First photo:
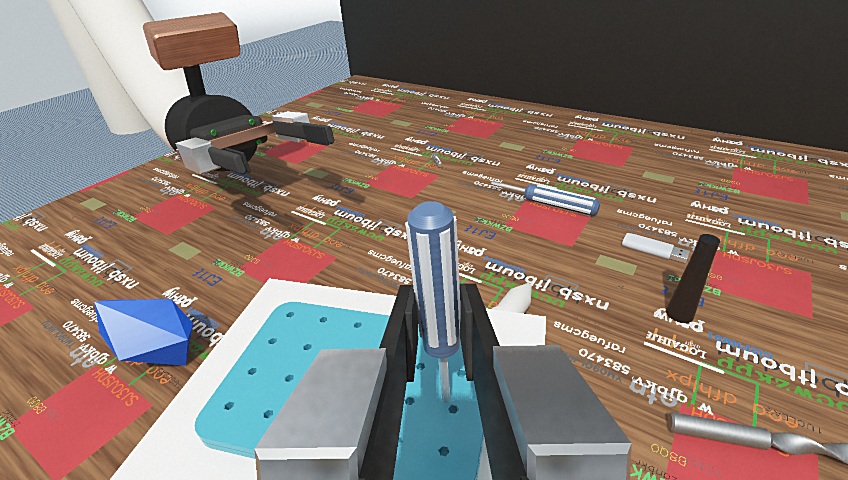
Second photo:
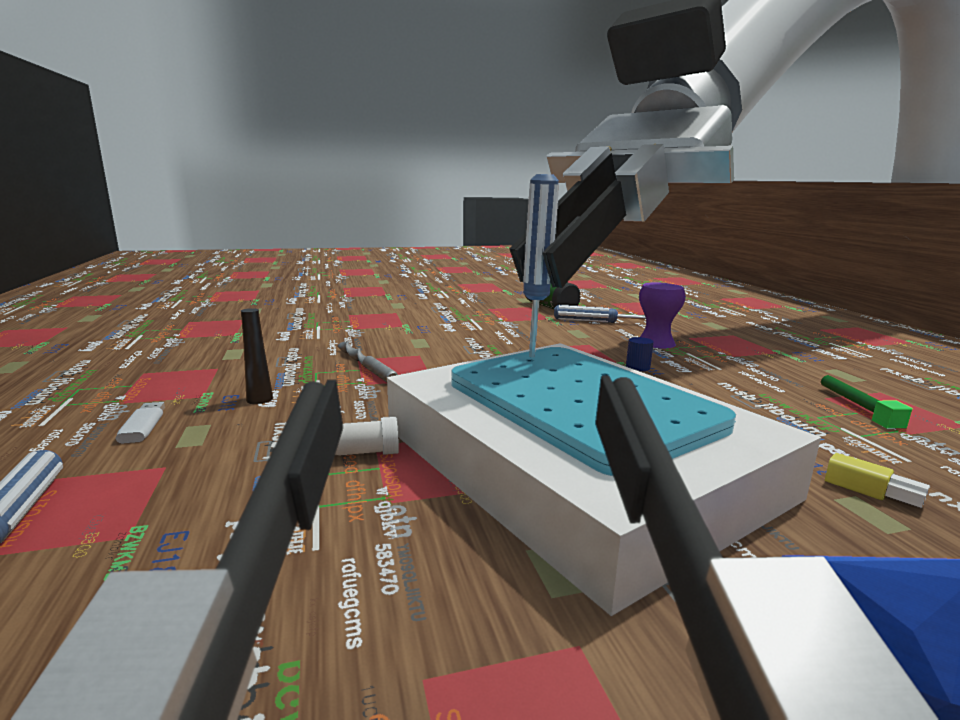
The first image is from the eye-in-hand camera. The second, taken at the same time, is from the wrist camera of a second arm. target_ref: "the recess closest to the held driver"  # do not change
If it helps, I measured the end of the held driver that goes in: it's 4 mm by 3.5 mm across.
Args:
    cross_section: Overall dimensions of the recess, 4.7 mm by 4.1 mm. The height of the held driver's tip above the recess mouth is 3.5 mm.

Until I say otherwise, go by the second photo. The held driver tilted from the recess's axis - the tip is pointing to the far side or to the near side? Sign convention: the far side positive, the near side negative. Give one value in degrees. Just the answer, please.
1
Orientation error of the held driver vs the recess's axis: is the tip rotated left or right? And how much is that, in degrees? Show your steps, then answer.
Tip at (531, 356)
50 mm back along its center line: (537, 275)
If it were straight, that would be at (536, 274)
The difference has a component of 1.7 px right
At about 1.73 px/mm, that's 1.7 / 1.73 = 1.0 mm
Its back end leans asin(1.0 / 50) = 1° that way, so its tip points left
Answer: Left, 1°
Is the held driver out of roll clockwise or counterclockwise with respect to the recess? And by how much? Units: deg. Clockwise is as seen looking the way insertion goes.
Can't tell exactly from this view: somewhere between 3° counterclockwise and 32° counterclockwise. I'd look again from closer, or from another side.
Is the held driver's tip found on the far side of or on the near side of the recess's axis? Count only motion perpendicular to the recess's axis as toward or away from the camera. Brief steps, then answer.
The second photo: tip at (531, 356), recess at (529, 360)
The first photo: tip at (446, 400), recess at (453, 408)
Let g be the gap along the axis, d the offset away from the second photo's camera, and s the offset to the right in the second photo
s ≈ 1.1 mm
In the second photo it looks 2.2 mm out along the axis: 0.95 g + 0.31 d = 2.2
In the first photo it looks 3.9 mm out along the axis: 0.55 g - 0.67 d - 0.51 s = 3.9
Solving: g = 3.5 mm, d = -3.8 mm
Answer: Near side
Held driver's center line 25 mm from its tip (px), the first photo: (443, 365)
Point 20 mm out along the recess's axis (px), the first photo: (452, 382)
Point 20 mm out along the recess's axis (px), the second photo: (531, 329)
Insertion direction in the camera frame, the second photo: [-0.02, 0.95, 0.31]
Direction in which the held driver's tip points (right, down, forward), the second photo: [-0.04, 0.94, 0.34]
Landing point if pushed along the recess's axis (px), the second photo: (531, 362)
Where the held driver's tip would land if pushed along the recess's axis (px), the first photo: (446, 404)
